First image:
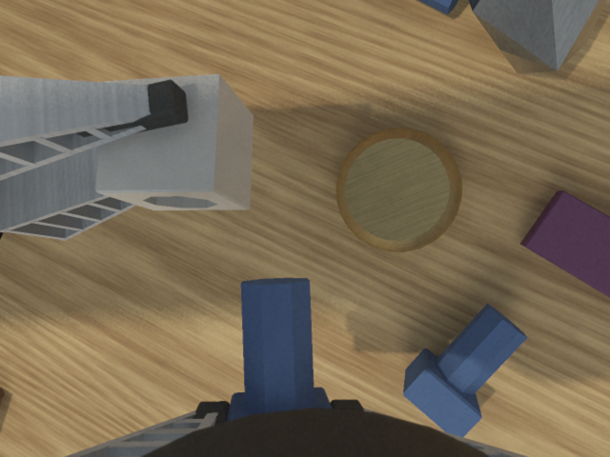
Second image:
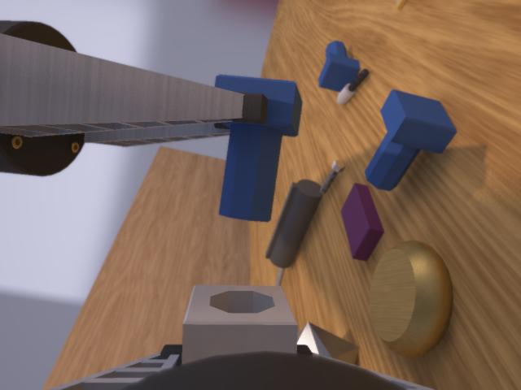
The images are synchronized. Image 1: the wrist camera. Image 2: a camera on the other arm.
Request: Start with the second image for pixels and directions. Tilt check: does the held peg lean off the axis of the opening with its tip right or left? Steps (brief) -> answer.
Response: Tip at (245, 217)
30 mm back along its center line: (255, 138)
If it were straight, that would be at (247, 137)
The difference has a component of 8.0 px right
At about 2.69 px/mm, that's 8.0 / 2.69 = 3.0 mm
Its tail end leans asin(3.0 / 30) = 6° that way, so its tip points left
Final answer: Left
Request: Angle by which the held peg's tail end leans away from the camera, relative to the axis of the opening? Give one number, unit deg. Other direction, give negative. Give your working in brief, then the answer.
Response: If it were straight, the held peg would be seen about 82° from end-on
It's seen about 85° from end-on
Its tail end leans 85 - 82 = 3° farther from the camera, so its tip points closer to the camera
Final answer: +3
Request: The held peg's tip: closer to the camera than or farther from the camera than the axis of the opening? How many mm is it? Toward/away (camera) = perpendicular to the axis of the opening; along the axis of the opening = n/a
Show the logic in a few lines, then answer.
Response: The second image: tip at (245, 217), opening at (242, 301)
The first image: tip at (275, 280), opening at (180, 202)
Let g be the gap along the axis, d the offset away from the second image's camera, and s the offset to the right in the second image
s ≈ 0.0 mm
In the second image it looks 30.2 mm out along the axis: 0.94 g + 0.33 d = 30.2
In the first image it looks 26.2 mm across the axis (right is positive): 0.92 d + 0.39 s = 26.2
Solving: g = 22.1 mm, d = 28.5 mm
Final answer: Farther, 28.5 mm
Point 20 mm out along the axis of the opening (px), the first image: (177, 271)
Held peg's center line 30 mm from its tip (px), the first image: (279, 390)
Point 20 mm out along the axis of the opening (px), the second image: (244, 236)
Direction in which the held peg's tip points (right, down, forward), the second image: [-0.14, 0.99, 0.02]
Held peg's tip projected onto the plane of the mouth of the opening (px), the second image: (242, 275)
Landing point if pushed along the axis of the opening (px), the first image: (277, 202)
